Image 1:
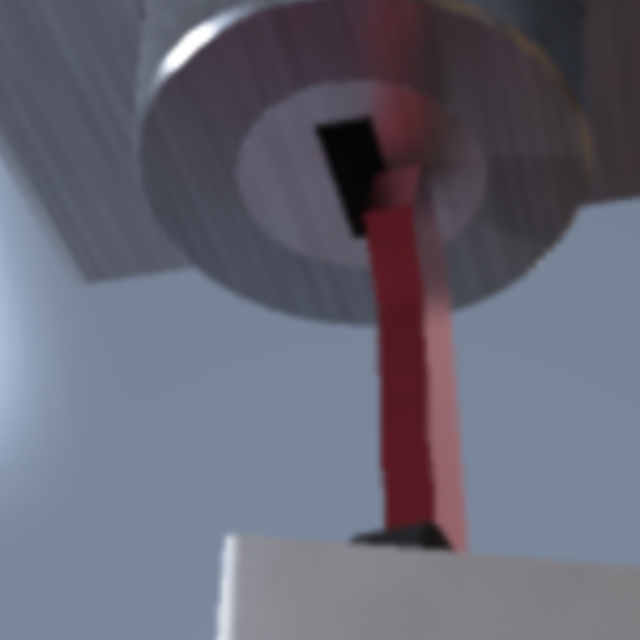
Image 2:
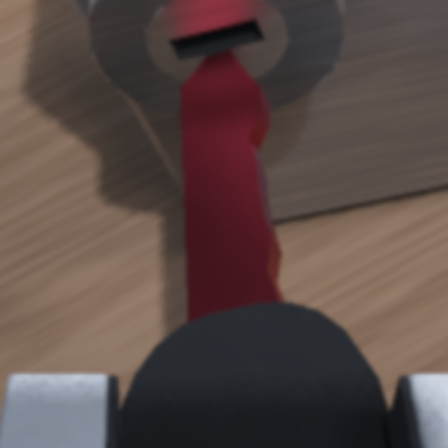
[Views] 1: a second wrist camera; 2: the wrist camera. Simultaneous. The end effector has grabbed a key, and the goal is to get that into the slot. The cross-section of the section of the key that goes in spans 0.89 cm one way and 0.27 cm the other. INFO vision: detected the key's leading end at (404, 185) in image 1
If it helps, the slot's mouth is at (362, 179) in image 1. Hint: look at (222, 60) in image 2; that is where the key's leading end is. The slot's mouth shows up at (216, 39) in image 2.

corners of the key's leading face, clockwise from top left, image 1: (375, 174), (420, 163), (432, 195), (388, 206)
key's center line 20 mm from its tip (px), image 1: (421, 463)
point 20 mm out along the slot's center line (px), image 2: (224, 210)
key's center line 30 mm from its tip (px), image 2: (244, 353)
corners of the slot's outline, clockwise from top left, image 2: (168, 39), (255, 18), (265, 39), (179, 60)
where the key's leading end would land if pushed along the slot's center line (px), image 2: (222, 55)
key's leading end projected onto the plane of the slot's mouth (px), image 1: (404, 176)
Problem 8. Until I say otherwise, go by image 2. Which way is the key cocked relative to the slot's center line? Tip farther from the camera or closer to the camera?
closer
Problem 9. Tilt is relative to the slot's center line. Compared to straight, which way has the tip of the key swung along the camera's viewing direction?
Toward the camera
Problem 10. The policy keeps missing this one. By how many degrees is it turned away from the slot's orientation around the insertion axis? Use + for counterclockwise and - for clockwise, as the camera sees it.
3°
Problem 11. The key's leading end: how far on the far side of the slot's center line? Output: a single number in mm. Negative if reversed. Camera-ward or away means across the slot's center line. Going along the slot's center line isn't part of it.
+2.5
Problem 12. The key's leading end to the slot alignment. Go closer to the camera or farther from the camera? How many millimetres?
closer, 2.5 mm
